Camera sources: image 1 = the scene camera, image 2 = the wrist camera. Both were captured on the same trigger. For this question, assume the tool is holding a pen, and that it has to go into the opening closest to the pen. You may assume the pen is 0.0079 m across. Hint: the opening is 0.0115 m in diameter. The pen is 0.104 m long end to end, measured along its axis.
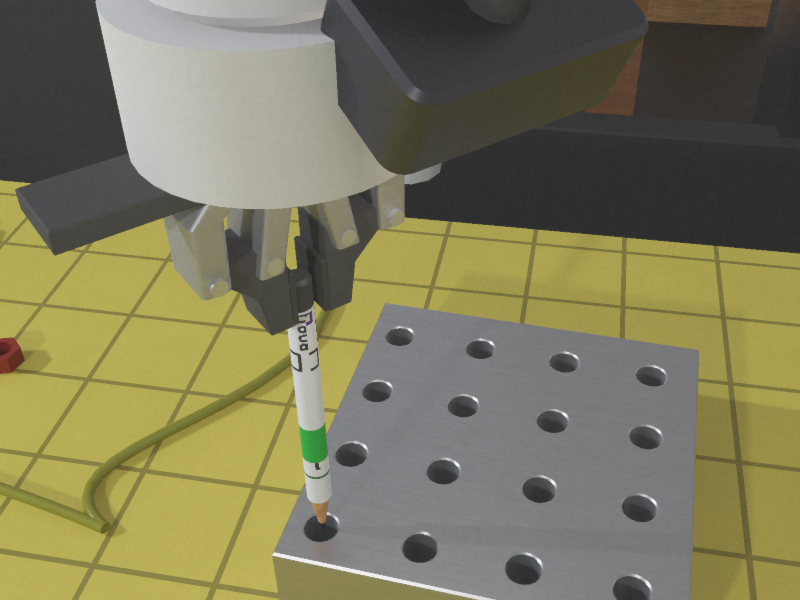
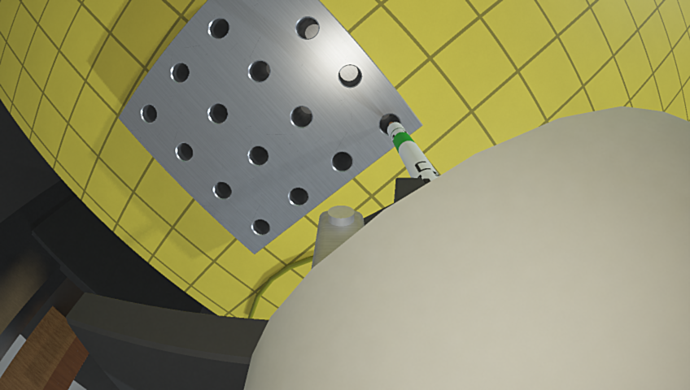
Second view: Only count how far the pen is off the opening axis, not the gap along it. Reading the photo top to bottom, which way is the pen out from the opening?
Toward the top
